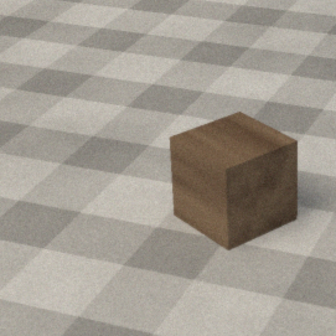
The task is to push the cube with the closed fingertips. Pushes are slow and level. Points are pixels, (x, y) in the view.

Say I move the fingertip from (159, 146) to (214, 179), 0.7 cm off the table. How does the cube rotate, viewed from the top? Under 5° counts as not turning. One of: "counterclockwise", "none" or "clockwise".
none
